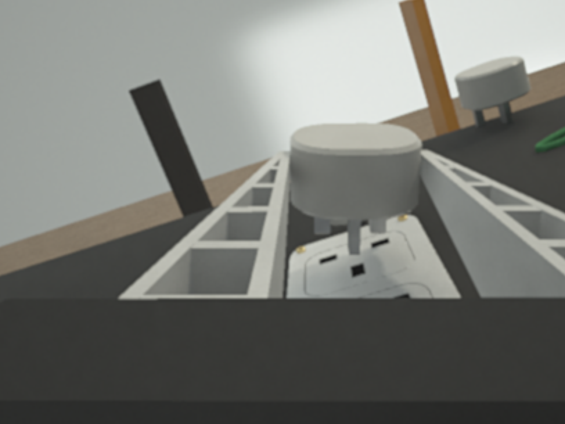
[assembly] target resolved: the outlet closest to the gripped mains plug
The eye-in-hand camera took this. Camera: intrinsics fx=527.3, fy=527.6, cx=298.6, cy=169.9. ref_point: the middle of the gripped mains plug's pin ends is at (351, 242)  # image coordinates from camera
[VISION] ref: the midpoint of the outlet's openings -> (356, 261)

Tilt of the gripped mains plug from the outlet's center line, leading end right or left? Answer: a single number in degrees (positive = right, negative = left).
-19
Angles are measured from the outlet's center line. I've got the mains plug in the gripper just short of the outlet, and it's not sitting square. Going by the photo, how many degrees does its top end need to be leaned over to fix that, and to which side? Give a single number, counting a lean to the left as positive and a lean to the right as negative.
19°
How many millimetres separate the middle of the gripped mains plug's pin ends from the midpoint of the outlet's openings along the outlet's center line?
9 mm
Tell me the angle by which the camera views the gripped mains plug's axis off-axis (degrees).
65°
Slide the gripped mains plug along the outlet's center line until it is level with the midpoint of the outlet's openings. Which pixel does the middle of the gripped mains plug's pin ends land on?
(358, 261)
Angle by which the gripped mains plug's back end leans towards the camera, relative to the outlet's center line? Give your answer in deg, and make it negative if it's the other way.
3
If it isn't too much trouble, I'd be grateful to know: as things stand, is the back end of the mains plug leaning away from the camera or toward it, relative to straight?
Toward
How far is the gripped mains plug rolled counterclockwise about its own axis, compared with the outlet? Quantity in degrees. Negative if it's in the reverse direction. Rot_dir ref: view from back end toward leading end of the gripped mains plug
0
